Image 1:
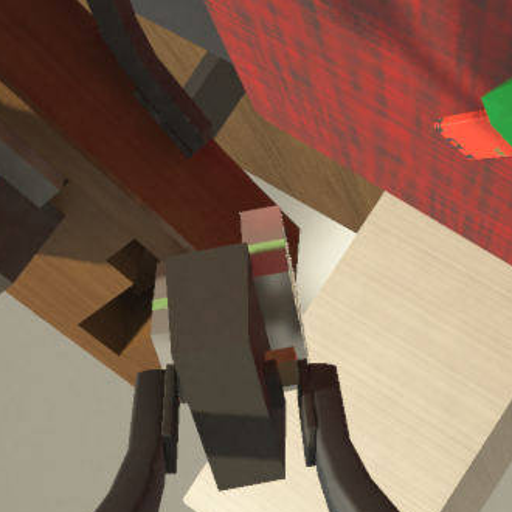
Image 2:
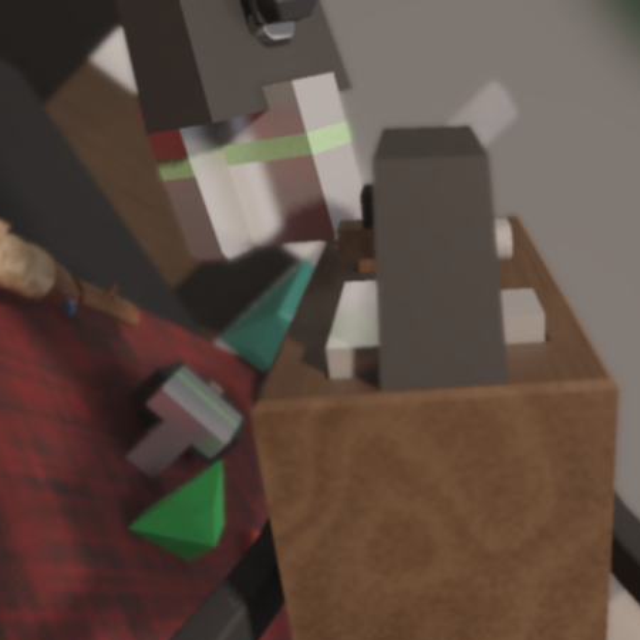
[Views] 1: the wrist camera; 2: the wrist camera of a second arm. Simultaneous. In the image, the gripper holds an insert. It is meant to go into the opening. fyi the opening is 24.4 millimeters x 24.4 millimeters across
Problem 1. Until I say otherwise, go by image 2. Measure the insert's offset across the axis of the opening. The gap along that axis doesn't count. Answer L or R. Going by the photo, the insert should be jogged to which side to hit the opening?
R
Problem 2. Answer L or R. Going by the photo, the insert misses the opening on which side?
L
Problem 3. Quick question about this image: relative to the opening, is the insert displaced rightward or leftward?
It's displaced leftward.
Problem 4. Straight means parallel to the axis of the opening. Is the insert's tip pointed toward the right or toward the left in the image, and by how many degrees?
Toward the right, 9°
